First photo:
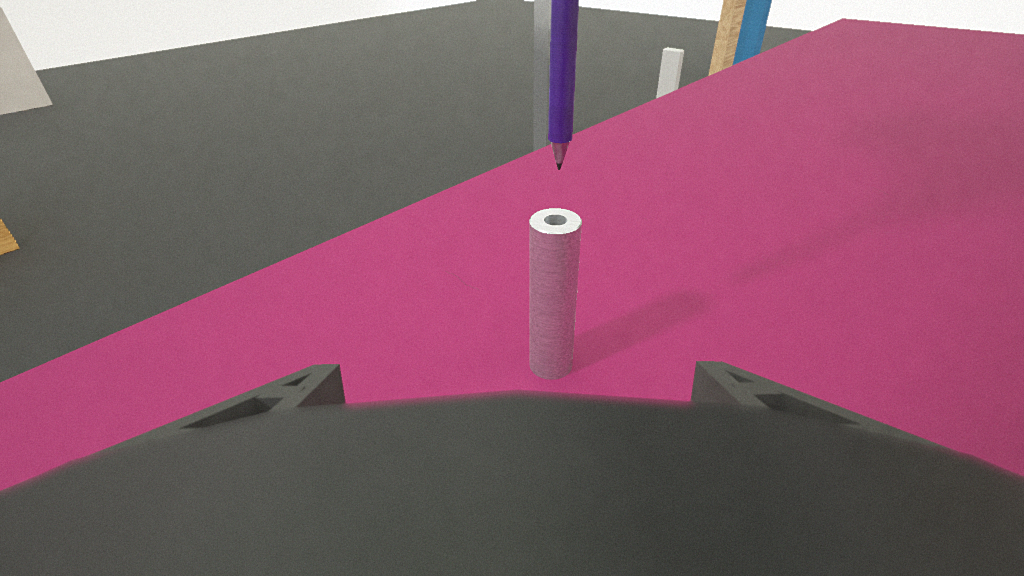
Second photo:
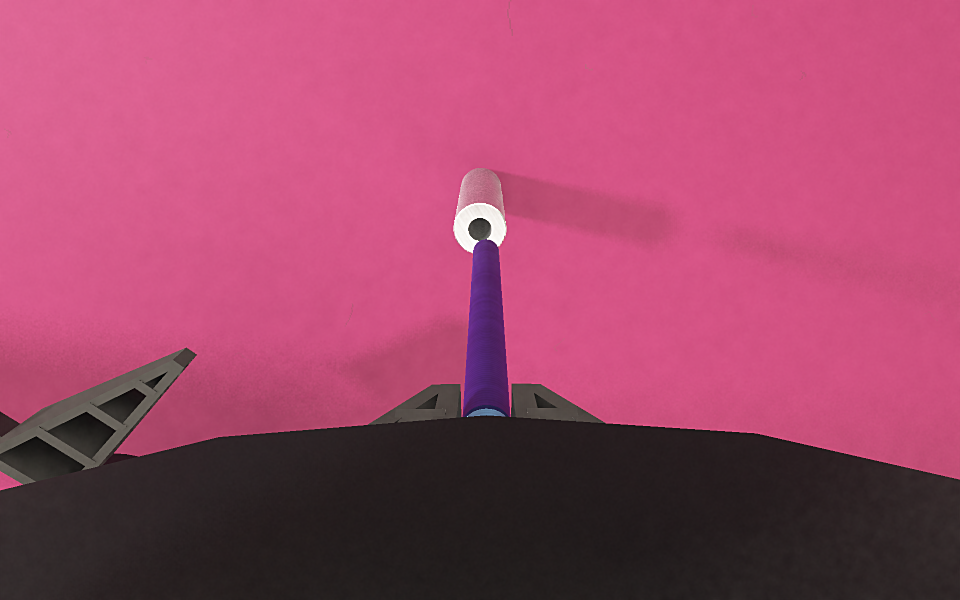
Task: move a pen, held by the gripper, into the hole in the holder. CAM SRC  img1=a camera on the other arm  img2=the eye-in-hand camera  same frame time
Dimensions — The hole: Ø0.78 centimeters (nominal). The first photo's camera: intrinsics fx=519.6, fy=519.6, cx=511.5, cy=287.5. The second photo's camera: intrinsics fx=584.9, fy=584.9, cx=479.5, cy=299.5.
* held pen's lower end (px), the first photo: (559, 169)
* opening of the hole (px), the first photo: (555, 219)
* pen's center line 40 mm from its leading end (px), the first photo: (564, 29)
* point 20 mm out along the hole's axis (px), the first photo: (557, 162)
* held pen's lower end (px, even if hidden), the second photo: (486, 241)
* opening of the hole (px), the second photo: (480, 229)
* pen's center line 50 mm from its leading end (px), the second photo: (486, 307)
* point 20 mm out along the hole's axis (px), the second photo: (479, 247)
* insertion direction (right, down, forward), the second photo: [0.01, -0.38, 0.92]
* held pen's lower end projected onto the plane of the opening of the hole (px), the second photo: (485, 226)
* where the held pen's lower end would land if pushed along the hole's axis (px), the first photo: (557, 216)

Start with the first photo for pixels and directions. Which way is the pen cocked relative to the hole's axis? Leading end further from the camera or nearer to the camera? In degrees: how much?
0°

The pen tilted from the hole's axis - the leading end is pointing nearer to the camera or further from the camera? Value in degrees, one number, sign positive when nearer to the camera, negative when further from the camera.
0

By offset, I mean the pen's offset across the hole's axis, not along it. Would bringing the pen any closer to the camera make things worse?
No

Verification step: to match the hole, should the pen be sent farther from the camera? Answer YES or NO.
NO
